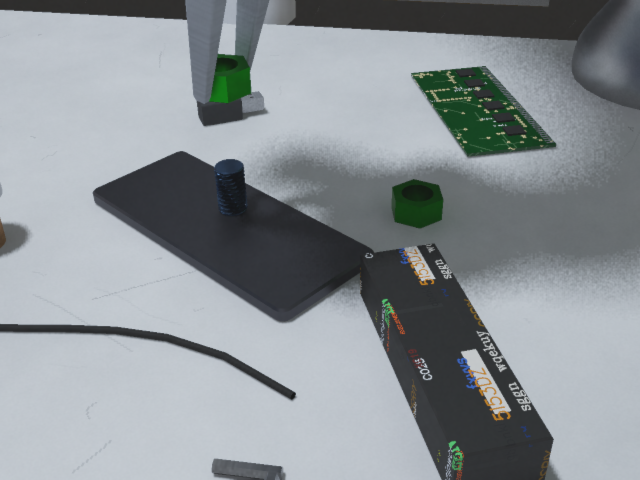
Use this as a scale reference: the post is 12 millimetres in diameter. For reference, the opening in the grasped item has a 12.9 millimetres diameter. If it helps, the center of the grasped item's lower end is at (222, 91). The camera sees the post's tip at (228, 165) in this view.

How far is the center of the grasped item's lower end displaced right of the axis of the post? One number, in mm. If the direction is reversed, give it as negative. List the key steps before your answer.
Leading end at (222, 91), post at (228, 165)
Gap along the axis ≈ 32.6 mm
Pushed straight on, it lands at (230, 169)
Its miss has a component of 1.1 px right
Scale that way ≈ 2.58 px/mm
Offset = 1.1 / 2.58 = 0.4 mm
So: 0.4
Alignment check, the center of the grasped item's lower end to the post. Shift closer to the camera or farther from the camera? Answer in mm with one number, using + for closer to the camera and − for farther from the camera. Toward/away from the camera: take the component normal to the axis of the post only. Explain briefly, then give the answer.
Leading end at (222, 91), post at (228, 165)
Gap along the axis ≈ 32.6 mm
Pushed straight on, it lands at (230, 169)
Its miss has a component of 3.8 px closer to the camera
Scale that way ≈ 1.27 px/mm
Offset = 3.8 / 1.27 = 3.0 mm
So: -3.0
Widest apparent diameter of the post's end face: 30 px
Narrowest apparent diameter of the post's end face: 14 px
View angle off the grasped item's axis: 66 deg
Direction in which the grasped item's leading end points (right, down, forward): [0.02, 0.81, 0.59]
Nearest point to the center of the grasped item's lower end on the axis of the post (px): (221, 87)
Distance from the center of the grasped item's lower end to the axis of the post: 3.1 mm
